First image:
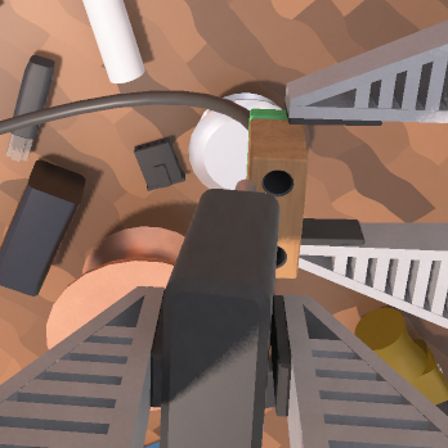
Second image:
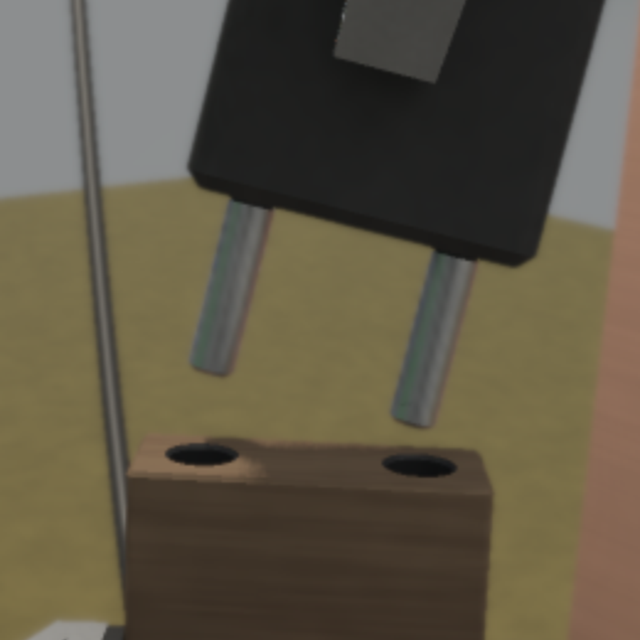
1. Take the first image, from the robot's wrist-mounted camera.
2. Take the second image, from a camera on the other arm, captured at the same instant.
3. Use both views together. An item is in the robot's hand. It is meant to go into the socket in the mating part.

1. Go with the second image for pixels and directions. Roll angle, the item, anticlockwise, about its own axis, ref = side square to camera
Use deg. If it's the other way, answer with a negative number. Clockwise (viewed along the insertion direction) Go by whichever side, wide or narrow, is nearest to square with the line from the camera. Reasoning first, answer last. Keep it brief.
Across its tip, its midline runs from [187, 366] to [433, 429]
Square to the camera, that would run from [188, 365] to [433, 431]
So it's rolled about 3° anticlockwise
Answer: +3
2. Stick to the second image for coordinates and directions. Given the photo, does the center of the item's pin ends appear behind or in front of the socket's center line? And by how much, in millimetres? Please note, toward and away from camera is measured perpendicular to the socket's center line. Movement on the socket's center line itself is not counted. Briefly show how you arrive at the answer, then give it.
The second image: tip at [310, 398], socket at [310, 459]
The first image: tip at [243, 231], socket at [274, 221]
Let g be the gap along the axis, d the offset away from the second image's camera, and s the offset to the right in the second image
s ≈ -0.2 mm
In the second image it looks 5.6 mm out along the axis: 0.95 g + 0.31 d = 5.6
In the first image it looks -6.6 mm across the axis (right is positive): -0.99 d + 0.11 s = -6.6
Solving: g = 3.7 mm, d = 6.6 mm
Answer: Behind, 6.6 mm
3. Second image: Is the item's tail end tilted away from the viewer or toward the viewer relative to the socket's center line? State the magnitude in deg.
Away, 5°
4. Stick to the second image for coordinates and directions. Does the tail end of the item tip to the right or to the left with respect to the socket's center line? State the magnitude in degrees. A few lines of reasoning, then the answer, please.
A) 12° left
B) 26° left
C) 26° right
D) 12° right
Tip at [310, 398]
20 mm back along its center line: [364, 186]
If it were straight, that would be at [318, 180]
The difference has a component of 46.5 px to the right
At about 11.17 px/mm, that's 46.5 / 11.17 = 4.2 mm
Its tail end leans asin(4.2 / 20) = 12° that way, so its tip points to the left
Answer: D
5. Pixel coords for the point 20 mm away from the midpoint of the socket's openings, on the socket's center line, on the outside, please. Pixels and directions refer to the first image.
[278, 283]
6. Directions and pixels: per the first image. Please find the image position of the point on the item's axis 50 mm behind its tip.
[214, 373]
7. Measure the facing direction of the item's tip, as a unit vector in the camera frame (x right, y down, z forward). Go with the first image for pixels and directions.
[0.17, -0.24, 0.96]
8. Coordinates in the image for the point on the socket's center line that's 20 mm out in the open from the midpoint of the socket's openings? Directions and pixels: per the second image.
[319, 233]
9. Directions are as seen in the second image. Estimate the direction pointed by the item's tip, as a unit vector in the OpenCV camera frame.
[-0.24, 0.97, 0.08]
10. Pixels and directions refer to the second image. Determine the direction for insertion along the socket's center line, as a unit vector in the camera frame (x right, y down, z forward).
[-0.03, 0.99, 0.16]
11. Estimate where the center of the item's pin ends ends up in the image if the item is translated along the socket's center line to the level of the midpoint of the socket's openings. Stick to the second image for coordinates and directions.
[308, 437]
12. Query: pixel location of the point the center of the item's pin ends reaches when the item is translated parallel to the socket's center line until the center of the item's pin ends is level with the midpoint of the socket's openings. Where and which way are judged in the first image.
[243, 220]
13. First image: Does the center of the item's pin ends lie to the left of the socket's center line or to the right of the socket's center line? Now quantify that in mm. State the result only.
Left, 6.6 mm
